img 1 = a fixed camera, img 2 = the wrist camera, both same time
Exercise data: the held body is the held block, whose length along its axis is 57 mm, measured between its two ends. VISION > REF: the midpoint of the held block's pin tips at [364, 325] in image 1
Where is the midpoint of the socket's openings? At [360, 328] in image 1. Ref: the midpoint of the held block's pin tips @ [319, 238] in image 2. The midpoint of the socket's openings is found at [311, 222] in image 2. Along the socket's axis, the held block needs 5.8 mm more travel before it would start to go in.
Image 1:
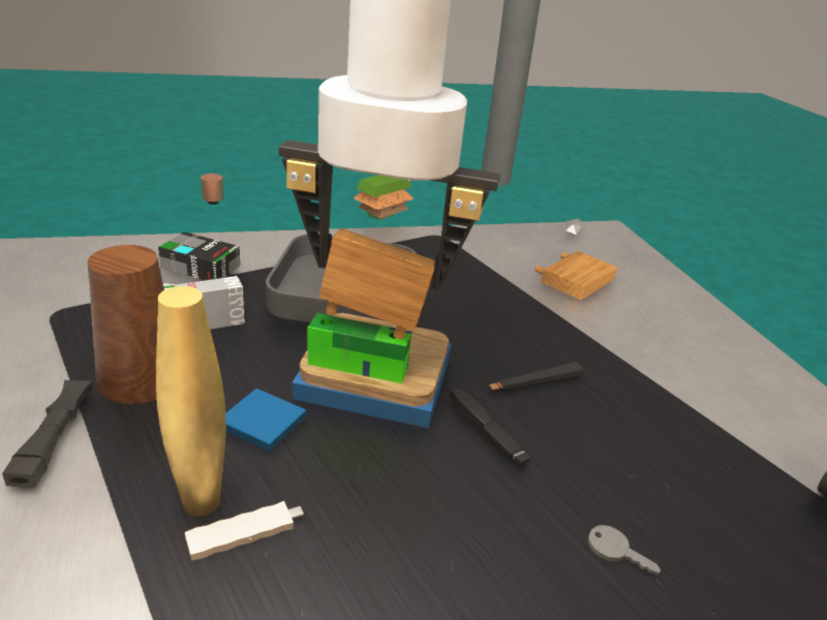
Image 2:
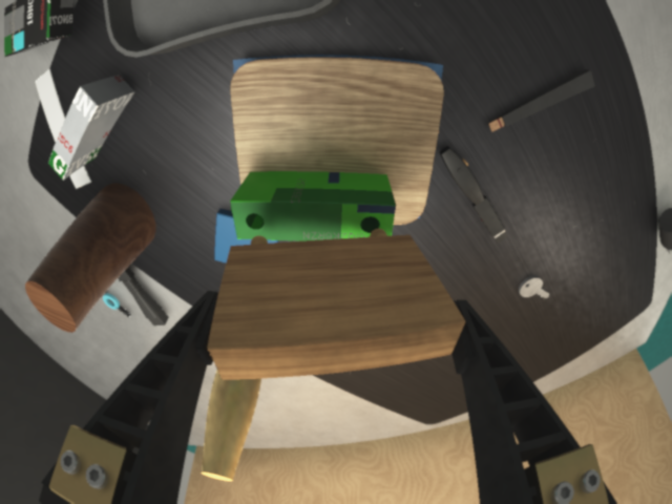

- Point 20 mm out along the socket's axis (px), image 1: [361, 302]
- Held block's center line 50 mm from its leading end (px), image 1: [383, 257]
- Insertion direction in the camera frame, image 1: [-0.09, 0.85, 0.51]
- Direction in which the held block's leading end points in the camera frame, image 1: [-0.27, 0.84, 0.47]
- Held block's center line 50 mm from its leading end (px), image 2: [338, 337]
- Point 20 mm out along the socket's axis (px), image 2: [306, 253]
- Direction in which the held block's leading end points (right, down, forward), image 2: [-0.15, -0.55, 0.82]
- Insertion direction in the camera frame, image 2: [0.03, -0.61, 0.79]
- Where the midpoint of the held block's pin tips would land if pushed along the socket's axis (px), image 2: [320, 230]
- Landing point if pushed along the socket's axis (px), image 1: [364, 332]
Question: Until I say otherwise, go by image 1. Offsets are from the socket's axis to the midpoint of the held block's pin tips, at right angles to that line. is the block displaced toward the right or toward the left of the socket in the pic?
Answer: toward the right
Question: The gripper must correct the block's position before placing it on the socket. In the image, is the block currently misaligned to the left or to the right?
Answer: To the right
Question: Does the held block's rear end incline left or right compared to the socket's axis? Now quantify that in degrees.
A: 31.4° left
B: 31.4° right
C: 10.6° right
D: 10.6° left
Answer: C
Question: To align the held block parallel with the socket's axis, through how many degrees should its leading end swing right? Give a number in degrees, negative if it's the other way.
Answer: 10.6
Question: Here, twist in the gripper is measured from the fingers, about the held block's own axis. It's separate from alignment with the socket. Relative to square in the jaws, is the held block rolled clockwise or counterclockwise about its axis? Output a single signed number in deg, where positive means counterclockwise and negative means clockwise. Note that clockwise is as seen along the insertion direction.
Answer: 0.4
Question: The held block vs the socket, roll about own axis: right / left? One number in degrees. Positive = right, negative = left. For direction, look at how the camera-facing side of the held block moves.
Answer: 0.0
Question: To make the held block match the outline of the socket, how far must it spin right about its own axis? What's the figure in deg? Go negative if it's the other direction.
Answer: 0.0
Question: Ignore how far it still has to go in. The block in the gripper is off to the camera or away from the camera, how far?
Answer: To the camera, 4 mm.
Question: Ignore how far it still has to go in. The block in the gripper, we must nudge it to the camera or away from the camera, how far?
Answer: Away from the camera, 4 mm.
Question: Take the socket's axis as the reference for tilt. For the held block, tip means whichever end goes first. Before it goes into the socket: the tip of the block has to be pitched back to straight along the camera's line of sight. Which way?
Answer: Away from the lens
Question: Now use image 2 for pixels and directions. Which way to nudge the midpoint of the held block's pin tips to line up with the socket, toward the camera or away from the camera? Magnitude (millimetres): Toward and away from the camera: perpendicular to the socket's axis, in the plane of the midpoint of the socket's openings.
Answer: Toward, 3 mm
